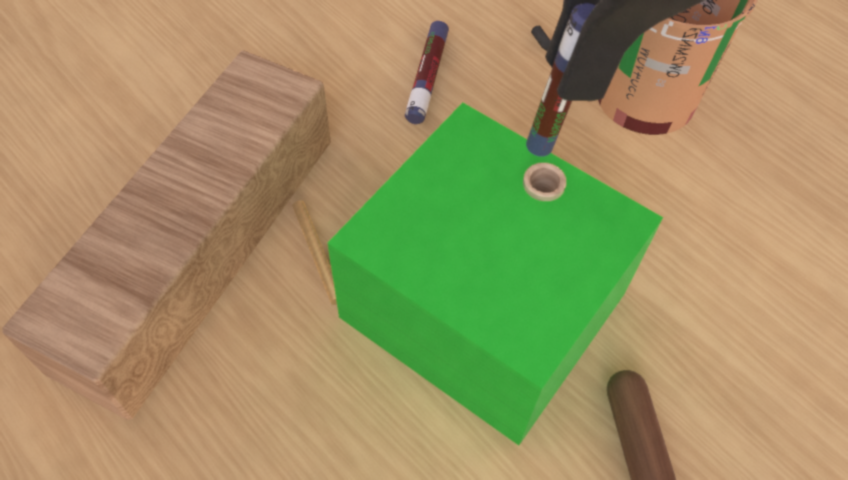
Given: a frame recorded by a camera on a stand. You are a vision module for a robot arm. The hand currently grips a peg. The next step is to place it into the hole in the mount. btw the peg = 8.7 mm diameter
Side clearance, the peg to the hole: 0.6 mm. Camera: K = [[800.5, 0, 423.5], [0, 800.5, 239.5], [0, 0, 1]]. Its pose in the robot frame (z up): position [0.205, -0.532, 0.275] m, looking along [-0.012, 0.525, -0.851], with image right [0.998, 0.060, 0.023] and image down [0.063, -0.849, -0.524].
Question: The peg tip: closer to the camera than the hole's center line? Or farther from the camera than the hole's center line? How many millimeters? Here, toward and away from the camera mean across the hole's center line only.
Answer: 3.8 mm farther
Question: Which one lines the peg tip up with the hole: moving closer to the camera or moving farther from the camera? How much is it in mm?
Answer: 3.8 mm closer
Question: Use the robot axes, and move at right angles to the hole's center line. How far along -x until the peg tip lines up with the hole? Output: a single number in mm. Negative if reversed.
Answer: -3.6
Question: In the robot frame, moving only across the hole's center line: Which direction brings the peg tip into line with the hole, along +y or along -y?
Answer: -y
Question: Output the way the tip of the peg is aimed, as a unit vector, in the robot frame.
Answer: [-0.09, 0.00, -1.00]
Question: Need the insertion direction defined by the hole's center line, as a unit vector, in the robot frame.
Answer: [0.00, 0.00, -1.00]
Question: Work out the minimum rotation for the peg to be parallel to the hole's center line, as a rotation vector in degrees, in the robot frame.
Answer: [0, -5, 0]
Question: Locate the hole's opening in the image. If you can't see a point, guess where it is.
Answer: (545, 179)
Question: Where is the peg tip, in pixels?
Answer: (538, 147)
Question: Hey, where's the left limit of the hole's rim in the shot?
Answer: (530, 175)
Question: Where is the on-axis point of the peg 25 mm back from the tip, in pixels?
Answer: (558, 95)
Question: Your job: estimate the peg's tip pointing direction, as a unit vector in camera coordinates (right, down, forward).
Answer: [-0.11, 0.51, 0.85]
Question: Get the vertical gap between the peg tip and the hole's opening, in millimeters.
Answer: 10.2
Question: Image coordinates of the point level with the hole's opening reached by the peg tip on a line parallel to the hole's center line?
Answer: (534, 166)
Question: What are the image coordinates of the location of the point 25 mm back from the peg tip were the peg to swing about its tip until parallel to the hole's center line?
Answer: (551, 94)
